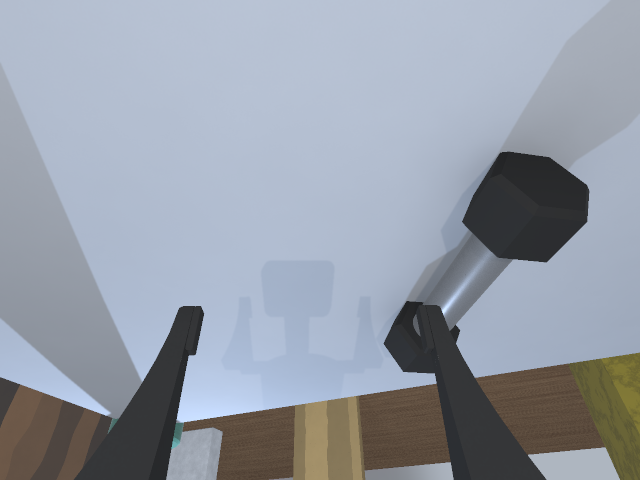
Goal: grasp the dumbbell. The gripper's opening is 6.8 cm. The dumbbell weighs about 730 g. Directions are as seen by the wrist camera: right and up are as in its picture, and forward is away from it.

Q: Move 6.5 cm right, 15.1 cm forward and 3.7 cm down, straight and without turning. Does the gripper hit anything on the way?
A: Yes

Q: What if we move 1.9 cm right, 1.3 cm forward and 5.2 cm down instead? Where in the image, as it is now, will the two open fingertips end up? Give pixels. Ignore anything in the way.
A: [268, 449] and [460, 447]

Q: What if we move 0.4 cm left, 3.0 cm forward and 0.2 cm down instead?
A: [216, 299] and [388, 298]

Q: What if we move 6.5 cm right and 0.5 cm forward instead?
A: [405, 306] and [608, 305]

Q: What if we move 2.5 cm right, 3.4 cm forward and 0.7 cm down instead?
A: [289, 310] and [455, 309]

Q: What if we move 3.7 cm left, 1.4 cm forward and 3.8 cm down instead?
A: [110, 410] and [302, 408]

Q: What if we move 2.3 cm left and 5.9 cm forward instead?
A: [192, 286] and [337, 286]

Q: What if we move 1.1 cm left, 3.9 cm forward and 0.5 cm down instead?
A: [205, 303] and [367, 303]
